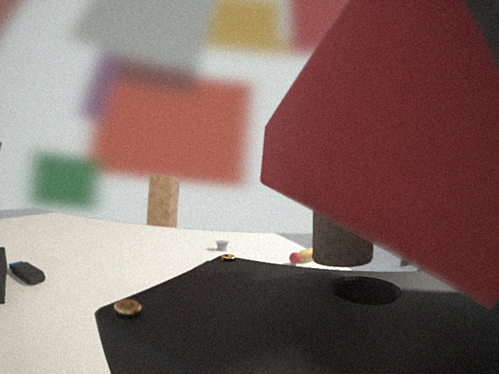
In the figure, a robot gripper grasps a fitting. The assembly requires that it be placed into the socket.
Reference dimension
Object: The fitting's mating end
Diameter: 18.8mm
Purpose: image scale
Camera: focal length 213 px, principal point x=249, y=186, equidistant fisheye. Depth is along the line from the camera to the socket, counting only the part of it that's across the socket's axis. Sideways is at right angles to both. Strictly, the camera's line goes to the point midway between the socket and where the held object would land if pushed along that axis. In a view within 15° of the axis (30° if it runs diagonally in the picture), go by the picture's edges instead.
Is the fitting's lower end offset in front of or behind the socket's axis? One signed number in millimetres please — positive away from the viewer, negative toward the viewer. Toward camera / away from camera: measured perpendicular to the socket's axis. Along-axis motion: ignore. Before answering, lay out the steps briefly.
Lower end at x=342, y=260, socket at x=365, y=288
Gap along the axis ≈ 5.6 mm
Pushed straight in, it lands at x=339, y=277
Its miss has a component of 7.7 px away from the viewer
Scale that way ≈ 1.16 px/mm
Offset = 7.7 / 1.16 = 6.6 mm
Final answer: 6.6
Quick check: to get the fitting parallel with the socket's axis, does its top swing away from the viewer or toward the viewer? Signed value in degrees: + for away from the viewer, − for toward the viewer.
-1
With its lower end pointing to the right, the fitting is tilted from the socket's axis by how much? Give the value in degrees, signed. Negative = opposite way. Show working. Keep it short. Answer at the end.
Lower end at x=342, y=260
10 mm back along its center line: x=343, y=227
If it were straight, that would be at x=346, y=227
The difference has a component of 3.1 px to the left
At about 3.25 px/mm, that's 3.1 / 3.25 = 1.0 mm
Its top leans asin(1.0 / 10) = 6° that way, so its lower end points to the right
Final answer: 6
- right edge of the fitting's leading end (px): x=371, y=260
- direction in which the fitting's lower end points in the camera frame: [-0.01, 0.99, -0.12]
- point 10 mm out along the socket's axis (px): x=372, y=253
